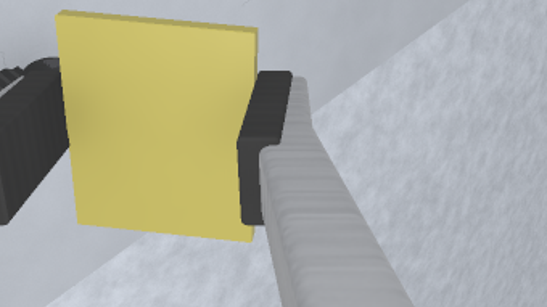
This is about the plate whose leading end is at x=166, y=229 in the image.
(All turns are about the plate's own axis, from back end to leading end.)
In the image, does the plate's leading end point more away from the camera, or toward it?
away
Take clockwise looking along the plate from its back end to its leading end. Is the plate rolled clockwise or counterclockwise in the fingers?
clockwise
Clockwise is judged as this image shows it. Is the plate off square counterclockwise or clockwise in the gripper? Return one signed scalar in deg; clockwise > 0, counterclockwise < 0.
4.5
